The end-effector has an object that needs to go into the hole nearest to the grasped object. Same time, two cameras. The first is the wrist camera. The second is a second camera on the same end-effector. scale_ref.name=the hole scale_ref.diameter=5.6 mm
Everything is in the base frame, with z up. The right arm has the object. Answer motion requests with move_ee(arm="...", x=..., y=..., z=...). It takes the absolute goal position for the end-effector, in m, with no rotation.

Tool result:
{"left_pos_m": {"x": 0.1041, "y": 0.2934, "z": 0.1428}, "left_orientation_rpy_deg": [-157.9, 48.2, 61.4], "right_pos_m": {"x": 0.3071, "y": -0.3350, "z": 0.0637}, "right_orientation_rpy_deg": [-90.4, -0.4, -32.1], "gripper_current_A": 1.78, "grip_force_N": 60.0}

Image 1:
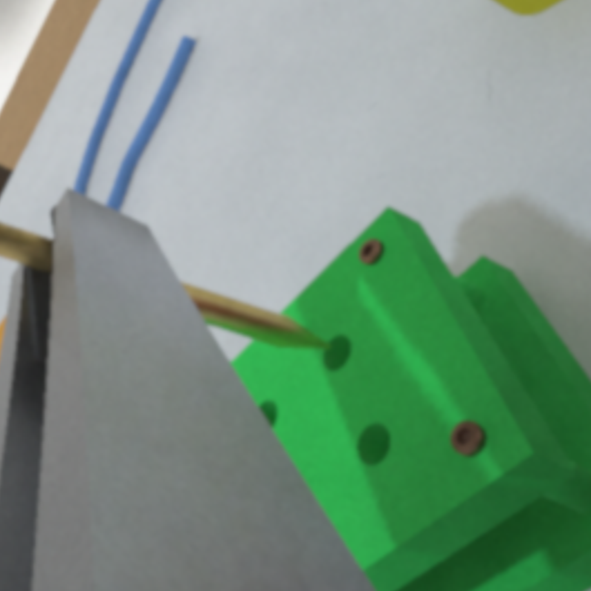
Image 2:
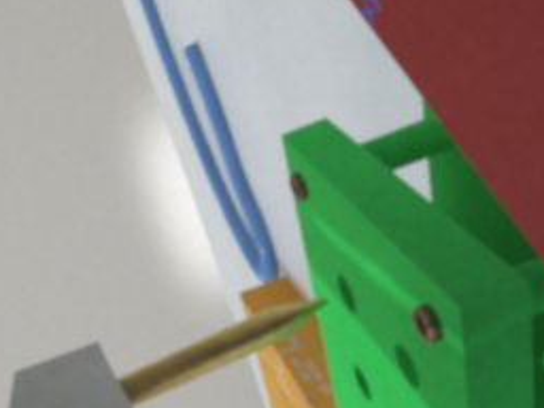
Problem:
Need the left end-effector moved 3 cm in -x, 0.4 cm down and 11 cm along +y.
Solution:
move_ee(arm="left", x=0.0741, y=0.4034, z=0.1388)

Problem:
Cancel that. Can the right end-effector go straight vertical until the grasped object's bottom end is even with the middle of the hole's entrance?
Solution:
move_ee(arm="right", x=0.3071, y=-0.3350, z=0.0607)
